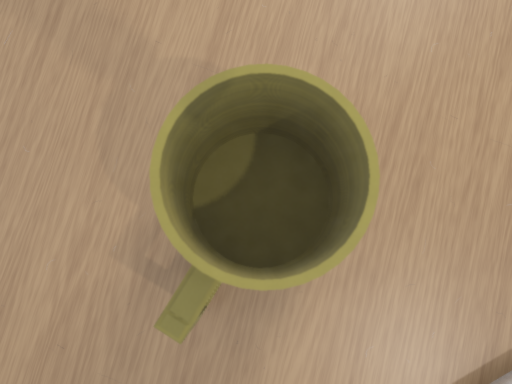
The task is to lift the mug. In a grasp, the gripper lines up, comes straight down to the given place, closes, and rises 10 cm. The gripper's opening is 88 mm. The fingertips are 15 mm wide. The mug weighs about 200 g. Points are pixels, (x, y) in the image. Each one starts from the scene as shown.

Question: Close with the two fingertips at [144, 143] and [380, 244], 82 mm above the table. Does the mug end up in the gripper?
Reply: No

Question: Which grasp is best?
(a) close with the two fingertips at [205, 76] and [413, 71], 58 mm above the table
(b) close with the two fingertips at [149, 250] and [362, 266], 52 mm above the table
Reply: (b)

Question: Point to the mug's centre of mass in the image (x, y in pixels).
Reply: [255, 201]

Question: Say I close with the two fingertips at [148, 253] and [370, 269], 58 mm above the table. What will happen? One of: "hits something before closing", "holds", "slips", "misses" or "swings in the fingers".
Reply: holds

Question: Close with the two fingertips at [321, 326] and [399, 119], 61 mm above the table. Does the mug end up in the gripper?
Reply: No.

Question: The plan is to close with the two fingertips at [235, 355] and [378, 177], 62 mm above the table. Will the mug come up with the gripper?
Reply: No.
